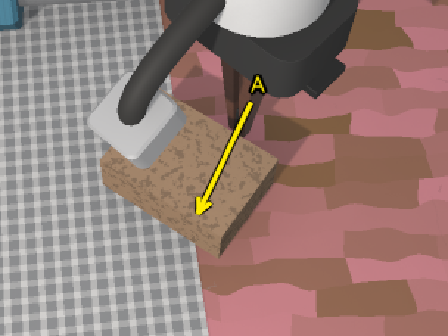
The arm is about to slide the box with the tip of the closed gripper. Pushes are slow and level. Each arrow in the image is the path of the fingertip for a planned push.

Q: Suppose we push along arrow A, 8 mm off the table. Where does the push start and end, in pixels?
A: From [250, 103] to [198, 212]

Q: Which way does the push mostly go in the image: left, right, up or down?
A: down

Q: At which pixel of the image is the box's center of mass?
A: [188, 172]

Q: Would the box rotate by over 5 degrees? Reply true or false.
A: true
